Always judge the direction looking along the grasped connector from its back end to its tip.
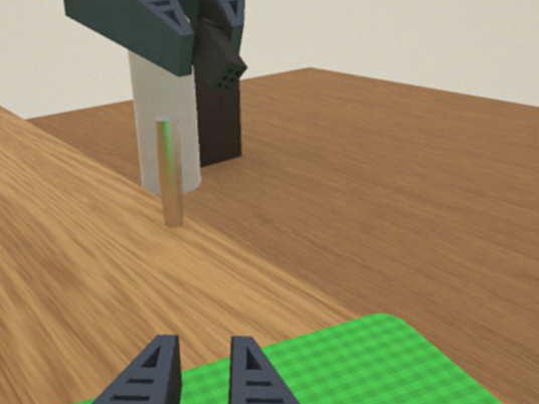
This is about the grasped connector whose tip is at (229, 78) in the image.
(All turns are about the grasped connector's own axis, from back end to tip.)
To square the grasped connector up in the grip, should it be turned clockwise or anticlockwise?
Clockwise
